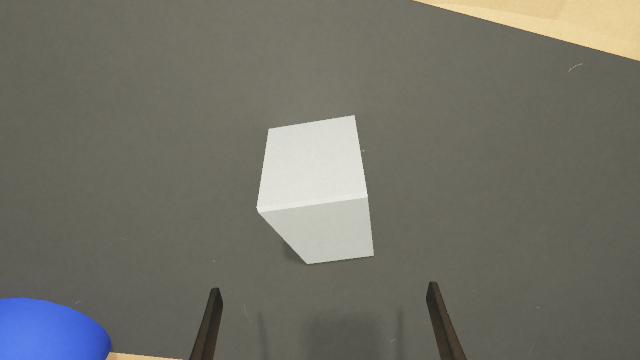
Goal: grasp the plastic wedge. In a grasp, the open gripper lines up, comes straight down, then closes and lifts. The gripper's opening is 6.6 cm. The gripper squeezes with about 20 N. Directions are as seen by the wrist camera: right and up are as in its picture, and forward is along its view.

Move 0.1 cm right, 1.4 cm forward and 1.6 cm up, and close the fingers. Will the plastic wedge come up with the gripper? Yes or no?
No

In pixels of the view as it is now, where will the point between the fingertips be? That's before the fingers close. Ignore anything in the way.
(327, 235)

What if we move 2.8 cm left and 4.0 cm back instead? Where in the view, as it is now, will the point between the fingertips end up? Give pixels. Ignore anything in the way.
(199, 342)

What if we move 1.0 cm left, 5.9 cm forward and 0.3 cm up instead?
(300, 250)

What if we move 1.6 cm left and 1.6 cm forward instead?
(279, 280)

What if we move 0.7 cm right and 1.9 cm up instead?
(346, 234)
